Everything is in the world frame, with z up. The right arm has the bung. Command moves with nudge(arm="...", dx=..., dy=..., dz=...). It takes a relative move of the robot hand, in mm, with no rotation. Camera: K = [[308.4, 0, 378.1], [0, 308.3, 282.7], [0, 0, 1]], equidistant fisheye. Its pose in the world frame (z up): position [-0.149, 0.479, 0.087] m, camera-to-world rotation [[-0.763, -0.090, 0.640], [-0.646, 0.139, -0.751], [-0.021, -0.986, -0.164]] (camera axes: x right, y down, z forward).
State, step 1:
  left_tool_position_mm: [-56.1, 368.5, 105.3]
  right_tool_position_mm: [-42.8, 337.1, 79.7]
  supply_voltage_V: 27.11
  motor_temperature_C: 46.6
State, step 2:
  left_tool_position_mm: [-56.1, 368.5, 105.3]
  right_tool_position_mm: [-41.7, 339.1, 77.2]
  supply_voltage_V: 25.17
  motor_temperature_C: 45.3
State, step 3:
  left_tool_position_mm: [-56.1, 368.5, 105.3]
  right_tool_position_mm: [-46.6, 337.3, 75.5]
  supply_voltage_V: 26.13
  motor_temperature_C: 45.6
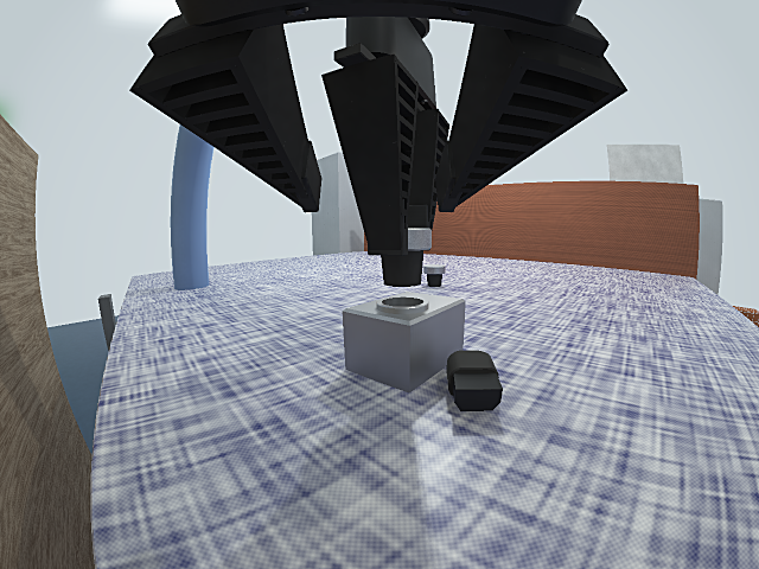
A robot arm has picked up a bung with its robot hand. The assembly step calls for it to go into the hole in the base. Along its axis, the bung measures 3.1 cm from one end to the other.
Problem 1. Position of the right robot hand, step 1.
[-42.8, 337.1, 79.7]

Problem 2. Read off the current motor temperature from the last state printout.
45.6 C
